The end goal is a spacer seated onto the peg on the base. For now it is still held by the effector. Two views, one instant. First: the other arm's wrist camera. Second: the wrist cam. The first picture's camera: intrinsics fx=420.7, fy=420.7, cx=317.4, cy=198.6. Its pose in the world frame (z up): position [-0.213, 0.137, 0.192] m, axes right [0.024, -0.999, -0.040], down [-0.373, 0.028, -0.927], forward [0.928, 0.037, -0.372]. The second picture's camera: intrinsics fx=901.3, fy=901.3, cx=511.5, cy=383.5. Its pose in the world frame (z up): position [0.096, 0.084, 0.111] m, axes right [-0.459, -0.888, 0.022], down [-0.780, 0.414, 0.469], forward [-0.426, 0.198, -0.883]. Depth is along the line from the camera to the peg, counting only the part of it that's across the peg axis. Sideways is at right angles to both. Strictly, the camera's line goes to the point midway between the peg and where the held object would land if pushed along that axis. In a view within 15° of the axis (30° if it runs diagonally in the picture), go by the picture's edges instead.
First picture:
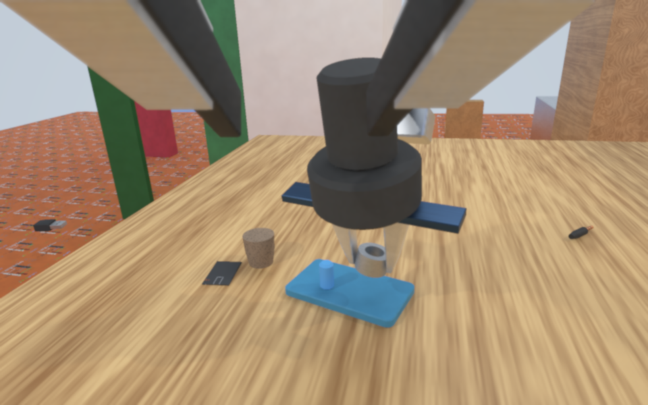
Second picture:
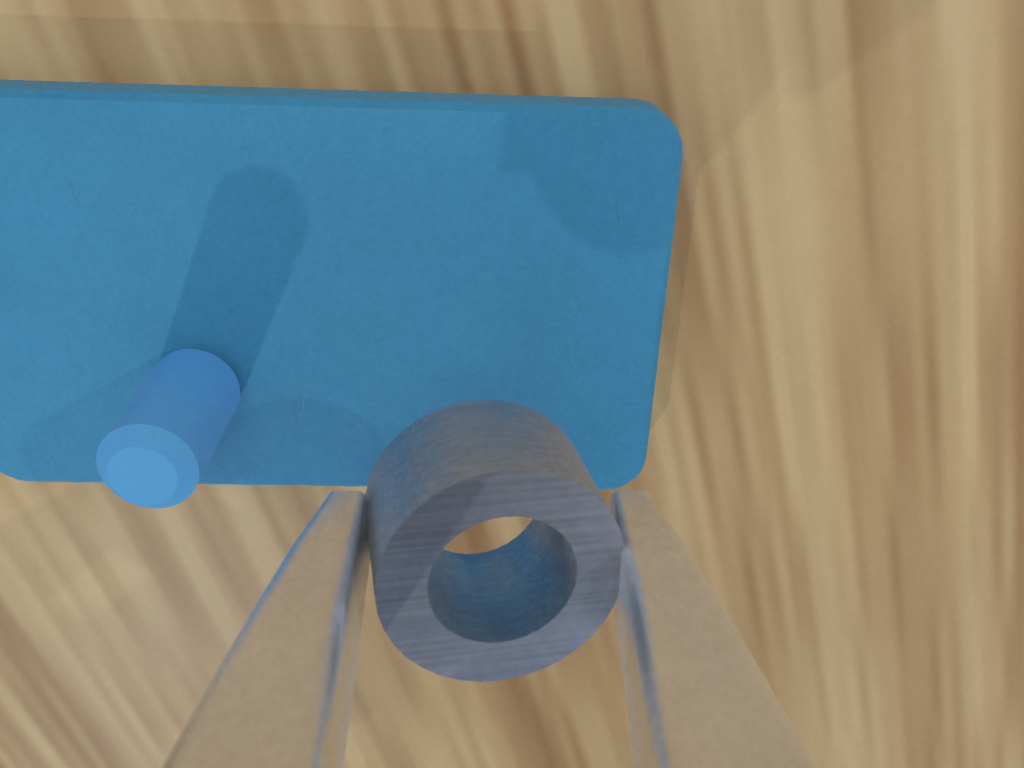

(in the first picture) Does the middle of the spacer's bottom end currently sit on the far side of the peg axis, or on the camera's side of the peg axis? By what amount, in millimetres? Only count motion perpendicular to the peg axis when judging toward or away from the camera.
Camera's side, 15.9 mm
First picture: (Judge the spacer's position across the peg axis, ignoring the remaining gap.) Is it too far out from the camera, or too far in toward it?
Too far in toward the camera, 15.9 mm.
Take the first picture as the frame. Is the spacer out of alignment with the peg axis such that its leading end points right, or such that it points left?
Left
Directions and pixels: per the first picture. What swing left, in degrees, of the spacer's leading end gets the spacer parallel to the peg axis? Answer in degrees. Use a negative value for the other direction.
-11
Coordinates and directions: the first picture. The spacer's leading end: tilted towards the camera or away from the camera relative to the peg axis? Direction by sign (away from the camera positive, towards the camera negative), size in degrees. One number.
2
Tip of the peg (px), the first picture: (326, 262)
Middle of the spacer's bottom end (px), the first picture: (370, 268)
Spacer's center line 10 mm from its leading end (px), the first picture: (373, 256)
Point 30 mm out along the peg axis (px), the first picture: (324, 226)
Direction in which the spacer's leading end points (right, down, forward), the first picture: [-0.15, 0.90, 0.41]
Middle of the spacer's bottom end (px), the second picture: (476, 498)
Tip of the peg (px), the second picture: (142, 476)
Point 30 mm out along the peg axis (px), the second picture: (12, 690)
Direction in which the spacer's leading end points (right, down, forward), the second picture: [-0.21, -0.41, 0.89]
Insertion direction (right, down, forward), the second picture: [-0.02, -0.47, 0.88]
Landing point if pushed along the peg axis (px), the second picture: (476, 476)
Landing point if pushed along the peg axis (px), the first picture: (370, 273)
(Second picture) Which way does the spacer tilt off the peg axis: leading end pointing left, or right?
Left
